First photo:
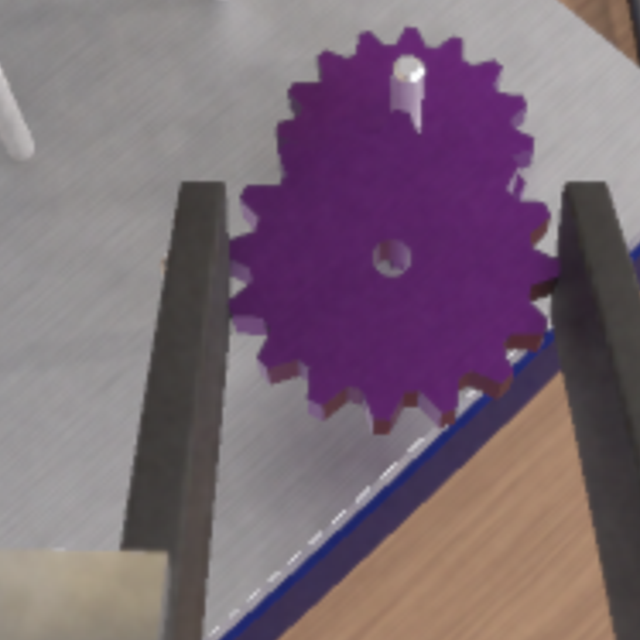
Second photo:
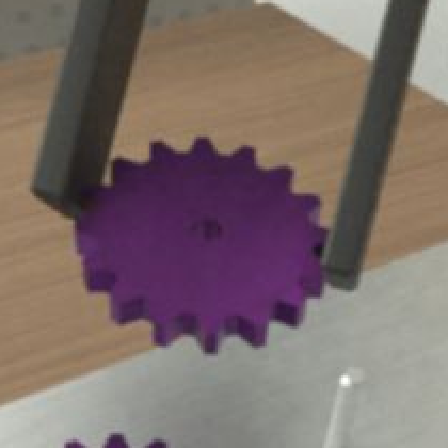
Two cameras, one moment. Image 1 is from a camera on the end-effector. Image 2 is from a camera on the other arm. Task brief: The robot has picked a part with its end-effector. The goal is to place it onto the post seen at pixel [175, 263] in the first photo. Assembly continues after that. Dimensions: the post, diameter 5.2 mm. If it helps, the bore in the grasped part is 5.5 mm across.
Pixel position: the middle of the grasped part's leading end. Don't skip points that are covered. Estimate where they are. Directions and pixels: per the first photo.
[391, 277]
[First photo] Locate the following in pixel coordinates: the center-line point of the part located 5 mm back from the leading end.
[391, 263]
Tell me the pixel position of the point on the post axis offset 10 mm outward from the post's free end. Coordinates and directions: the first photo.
[166, 236]
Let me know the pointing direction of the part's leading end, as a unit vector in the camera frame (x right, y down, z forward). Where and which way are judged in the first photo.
[0.03, 0.39, 0.92]
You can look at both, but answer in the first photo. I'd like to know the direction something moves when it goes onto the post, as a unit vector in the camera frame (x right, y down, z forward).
[0.03, 0.39, 0.92]
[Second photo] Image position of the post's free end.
[355, 376]
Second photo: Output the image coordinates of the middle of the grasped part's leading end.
[205, 253]
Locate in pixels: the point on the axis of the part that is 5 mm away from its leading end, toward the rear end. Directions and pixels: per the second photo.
[206, 236]
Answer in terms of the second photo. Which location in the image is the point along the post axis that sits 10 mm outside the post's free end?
[362, 347]
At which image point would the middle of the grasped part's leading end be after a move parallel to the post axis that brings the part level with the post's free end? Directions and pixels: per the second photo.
[203, 298]
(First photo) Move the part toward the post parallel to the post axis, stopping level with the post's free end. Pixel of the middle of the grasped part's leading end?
[389, 313]
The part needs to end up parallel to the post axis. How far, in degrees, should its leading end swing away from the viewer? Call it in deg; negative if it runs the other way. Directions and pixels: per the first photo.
0.0
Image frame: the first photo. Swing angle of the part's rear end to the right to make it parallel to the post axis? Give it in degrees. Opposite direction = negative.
0.0
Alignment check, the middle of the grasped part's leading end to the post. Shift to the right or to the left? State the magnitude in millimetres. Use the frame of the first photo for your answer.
left, 31.7 mm
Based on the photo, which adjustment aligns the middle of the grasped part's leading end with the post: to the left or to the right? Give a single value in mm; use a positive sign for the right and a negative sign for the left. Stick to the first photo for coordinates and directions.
-31.7
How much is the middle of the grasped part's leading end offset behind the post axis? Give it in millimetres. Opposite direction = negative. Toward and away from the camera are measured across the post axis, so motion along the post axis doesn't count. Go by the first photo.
-13.8
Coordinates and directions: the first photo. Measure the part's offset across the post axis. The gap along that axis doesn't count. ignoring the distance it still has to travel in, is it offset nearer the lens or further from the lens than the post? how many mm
nearer the lens, 13.8 mm
